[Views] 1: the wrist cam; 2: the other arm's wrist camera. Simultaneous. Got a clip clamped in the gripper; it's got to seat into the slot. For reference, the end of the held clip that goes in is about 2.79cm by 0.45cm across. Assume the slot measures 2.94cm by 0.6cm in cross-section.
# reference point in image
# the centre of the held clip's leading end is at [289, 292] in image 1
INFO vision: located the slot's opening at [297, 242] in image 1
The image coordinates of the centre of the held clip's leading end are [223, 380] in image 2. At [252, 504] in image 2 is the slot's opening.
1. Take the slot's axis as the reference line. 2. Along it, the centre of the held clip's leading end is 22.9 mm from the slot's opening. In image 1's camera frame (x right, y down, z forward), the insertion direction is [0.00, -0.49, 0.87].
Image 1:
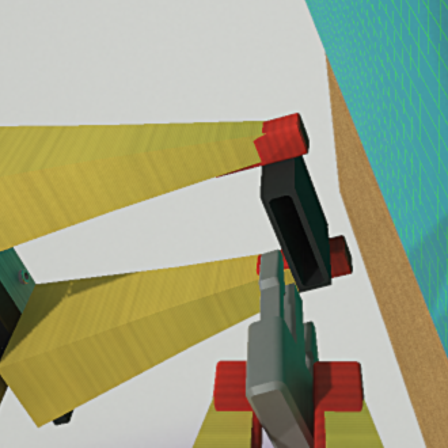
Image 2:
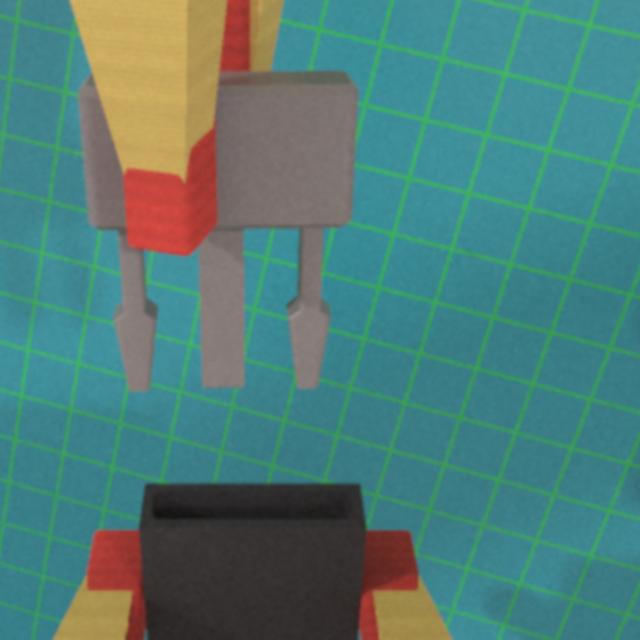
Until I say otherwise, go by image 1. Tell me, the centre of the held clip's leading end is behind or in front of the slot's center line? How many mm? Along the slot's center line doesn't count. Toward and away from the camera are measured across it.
3 mm in front
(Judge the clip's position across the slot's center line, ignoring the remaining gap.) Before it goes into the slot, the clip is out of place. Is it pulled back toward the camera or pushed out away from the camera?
Pulled back
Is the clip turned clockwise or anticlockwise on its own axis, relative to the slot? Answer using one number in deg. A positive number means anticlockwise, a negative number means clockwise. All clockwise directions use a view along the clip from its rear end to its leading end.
+2
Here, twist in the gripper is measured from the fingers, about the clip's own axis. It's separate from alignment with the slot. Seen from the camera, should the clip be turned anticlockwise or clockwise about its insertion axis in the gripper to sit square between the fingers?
Clockwise
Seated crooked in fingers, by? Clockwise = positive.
-20°
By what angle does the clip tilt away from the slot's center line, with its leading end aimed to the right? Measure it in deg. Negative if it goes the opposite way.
-1
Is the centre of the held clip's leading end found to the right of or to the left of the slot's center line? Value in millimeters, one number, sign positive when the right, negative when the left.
-2
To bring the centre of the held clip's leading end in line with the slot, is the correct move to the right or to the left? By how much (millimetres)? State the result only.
2 mm right
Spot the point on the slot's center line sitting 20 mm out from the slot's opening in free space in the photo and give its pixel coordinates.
[297, 295]
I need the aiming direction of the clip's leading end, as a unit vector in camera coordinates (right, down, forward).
[-0.02, -0.48, 0.88]
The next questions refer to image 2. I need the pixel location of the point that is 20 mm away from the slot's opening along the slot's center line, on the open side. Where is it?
[252, 394]
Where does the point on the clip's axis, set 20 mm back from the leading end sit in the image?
[221, 247]
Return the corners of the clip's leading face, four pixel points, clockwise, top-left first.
[131, 372], [315, 369], [318, 388], [128, 391]
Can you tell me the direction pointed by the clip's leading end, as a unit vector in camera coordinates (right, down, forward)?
[0.00, 0.90, 0.45]
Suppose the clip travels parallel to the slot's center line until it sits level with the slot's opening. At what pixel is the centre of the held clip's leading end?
[225, 508]
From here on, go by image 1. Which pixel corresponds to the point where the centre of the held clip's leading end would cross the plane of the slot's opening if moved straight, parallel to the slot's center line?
[289, 231]
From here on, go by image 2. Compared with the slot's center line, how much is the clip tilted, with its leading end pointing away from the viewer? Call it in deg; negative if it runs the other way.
-1
